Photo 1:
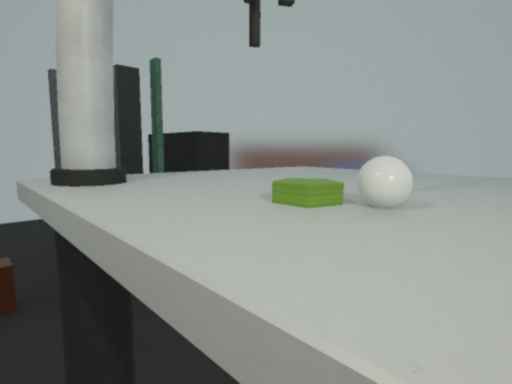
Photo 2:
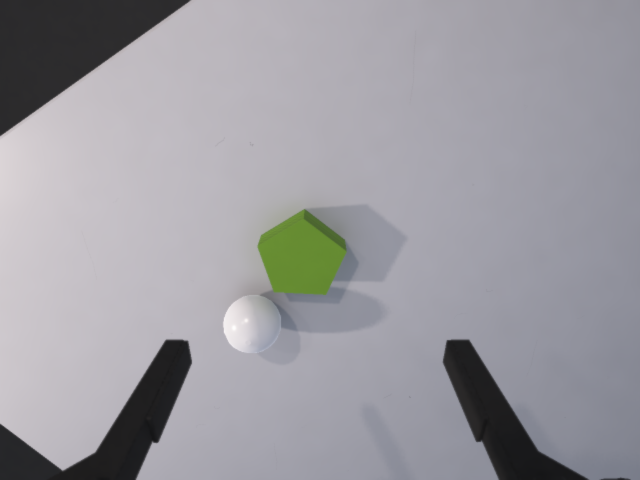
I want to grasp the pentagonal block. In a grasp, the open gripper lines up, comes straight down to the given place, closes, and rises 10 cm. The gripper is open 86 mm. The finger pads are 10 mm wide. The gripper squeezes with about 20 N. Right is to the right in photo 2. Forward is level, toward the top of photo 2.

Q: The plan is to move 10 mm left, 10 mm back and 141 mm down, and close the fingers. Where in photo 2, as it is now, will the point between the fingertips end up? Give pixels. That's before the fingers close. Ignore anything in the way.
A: [303, 221]

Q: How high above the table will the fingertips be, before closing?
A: 6 mm

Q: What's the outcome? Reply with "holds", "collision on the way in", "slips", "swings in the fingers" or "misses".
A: slips

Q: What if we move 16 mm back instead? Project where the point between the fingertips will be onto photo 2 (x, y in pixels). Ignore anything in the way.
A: [317, 384]

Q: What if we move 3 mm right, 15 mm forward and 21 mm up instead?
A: [328, 361]
